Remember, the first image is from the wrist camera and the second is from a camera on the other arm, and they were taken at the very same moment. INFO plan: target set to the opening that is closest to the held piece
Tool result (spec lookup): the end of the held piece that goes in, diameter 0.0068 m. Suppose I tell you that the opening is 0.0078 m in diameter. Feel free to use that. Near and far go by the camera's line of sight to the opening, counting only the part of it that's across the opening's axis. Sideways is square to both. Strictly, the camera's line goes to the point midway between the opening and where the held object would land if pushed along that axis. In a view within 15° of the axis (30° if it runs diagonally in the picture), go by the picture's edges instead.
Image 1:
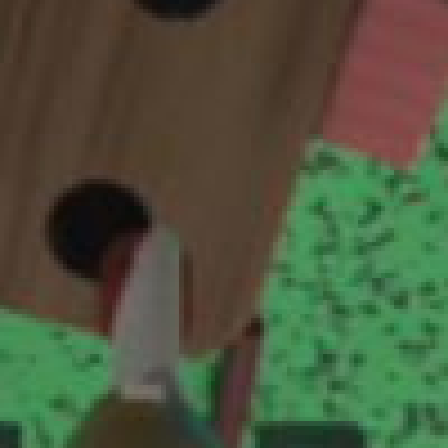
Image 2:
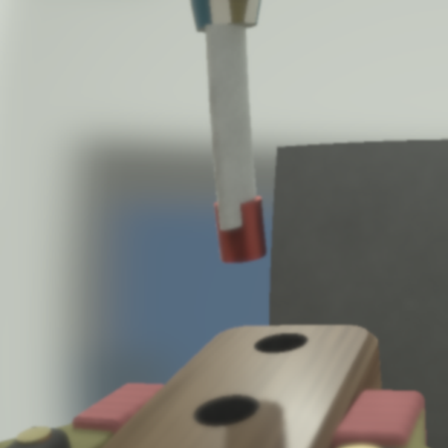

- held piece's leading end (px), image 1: [145, 274]
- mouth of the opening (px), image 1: [99, 231]
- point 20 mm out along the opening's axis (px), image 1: [90, 317]
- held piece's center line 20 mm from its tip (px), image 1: [142, 374]
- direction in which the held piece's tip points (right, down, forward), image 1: [0.00, -0.32, 0.95]
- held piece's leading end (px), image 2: [244, 257]
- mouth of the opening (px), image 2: [281, 342]
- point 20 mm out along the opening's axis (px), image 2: [266, 211]
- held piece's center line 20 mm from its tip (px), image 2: [231, 117]
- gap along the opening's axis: 13.9 mm
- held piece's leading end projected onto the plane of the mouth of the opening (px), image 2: [255, 348]
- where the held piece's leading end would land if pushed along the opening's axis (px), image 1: [148, 217]
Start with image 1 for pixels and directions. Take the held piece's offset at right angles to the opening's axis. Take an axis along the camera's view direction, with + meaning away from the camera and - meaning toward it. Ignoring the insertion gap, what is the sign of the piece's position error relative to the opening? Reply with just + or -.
-
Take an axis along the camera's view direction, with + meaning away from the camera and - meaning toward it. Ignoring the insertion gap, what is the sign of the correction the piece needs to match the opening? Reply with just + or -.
+
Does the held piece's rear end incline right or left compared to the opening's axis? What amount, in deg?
0 deg
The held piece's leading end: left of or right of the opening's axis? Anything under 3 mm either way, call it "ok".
right
